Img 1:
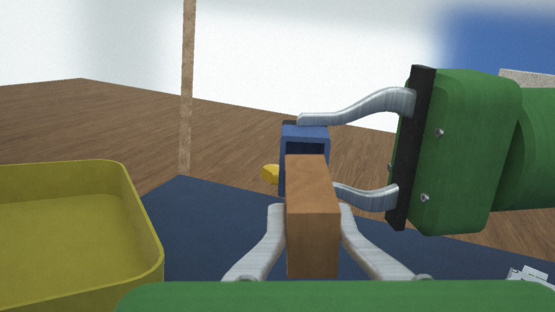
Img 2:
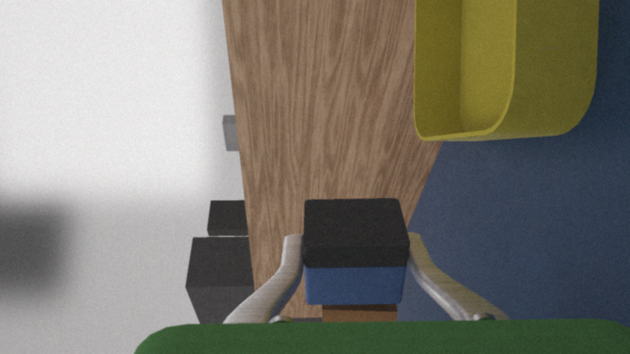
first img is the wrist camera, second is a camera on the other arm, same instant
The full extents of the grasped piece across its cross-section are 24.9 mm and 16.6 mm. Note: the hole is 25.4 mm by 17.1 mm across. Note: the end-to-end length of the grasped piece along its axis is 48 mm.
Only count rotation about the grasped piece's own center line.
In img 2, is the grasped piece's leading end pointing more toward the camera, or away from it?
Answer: toward
